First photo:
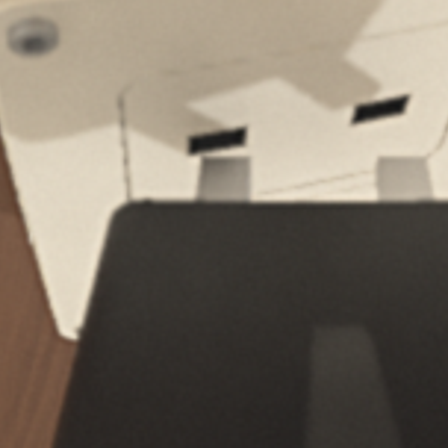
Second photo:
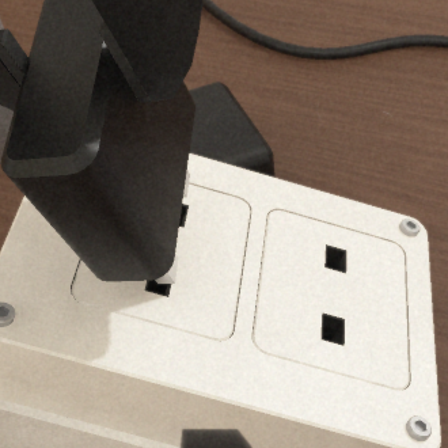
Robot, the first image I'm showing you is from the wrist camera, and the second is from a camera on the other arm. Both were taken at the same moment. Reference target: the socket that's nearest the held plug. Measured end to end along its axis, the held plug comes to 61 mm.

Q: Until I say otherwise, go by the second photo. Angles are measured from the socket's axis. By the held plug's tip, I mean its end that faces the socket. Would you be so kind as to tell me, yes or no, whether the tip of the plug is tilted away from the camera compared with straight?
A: Yes
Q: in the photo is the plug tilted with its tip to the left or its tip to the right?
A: right
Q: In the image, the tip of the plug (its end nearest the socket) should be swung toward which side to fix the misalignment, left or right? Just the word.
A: left
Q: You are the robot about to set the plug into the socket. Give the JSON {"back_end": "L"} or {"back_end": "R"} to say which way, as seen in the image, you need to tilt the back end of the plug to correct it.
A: {"back_end": "R"}
